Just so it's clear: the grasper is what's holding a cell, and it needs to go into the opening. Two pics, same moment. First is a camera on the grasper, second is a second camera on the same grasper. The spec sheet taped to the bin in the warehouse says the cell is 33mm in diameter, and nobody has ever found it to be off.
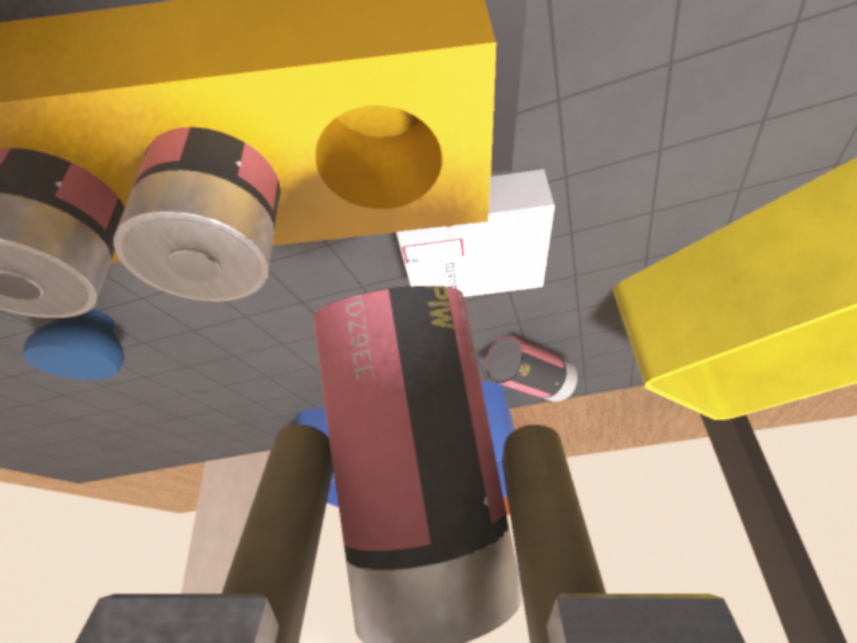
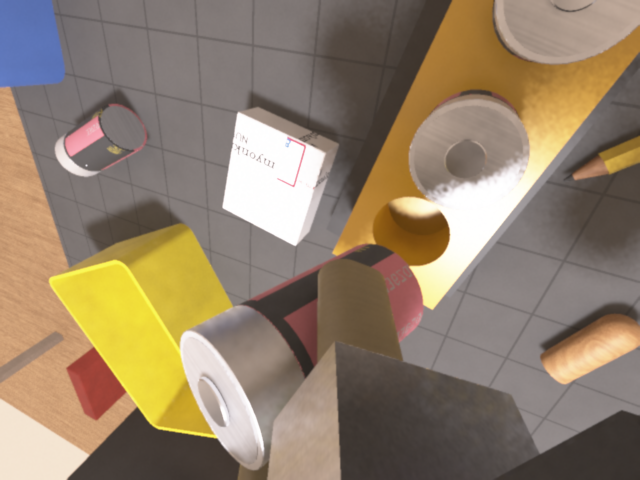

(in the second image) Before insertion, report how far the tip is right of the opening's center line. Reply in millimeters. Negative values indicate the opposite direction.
-2
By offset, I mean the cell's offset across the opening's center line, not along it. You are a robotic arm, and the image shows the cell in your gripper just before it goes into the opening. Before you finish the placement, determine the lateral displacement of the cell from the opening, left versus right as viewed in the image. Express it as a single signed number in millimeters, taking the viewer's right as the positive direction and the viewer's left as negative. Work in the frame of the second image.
-2 mm
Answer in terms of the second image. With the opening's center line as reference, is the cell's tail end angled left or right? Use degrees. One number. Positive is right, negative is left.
-21.8
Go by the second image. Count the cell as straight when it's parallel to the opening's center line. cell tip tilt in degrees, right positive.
21.8
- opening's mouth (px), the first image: [379, 163]
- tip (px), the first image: [389, 306]
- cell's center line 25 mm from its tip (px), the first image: [408, 421]
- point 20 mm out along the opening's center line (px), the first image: [380, 218]
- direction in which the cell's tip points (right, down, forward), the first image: [-0.17, -0.97, 0.18]
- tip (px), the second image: [379, 289]
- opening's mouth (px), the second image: [409, 233]
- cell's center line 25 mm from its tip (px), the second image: [328, 324]
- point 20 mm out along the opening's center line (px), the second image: [401, 255]
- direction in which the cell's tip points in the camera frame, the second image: [0.70, -0.30, 0.65]
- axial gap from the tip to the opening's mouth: 44 mm
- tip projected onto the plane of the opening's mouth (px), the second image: [403, 233]
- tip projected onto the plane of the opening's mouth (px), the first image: [386, 169]
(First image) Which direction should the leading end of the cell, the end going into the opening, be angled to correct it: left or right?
right
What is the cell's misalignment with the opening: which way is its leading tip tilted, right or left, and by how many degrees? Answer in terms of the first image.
Left, 8.0 degrees
